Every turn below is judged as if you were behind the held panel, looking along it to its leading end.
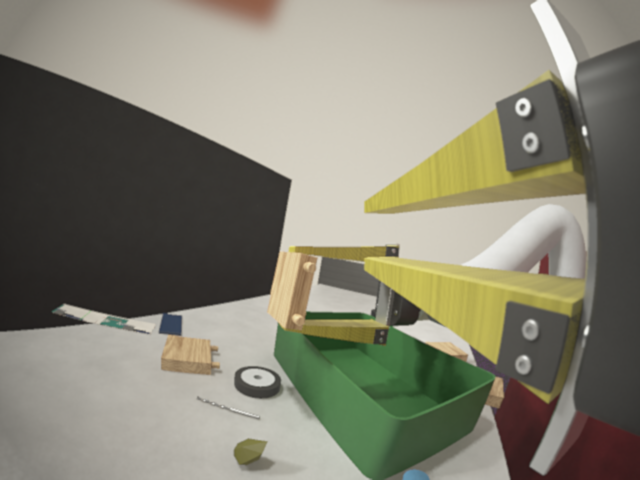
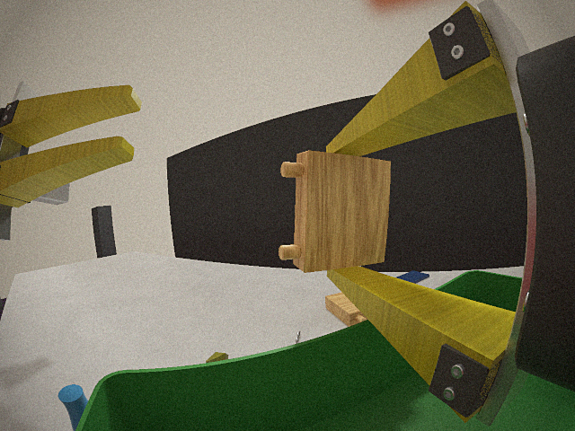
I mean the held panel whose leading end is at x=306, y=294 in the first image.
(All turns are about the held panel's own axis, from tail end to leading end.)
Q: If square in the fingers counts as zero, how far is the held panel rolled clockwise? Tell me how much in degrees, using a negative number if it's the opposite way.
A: -6
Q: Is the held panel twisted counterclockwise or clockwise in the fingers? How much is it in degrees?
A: counterclockwise, 6°
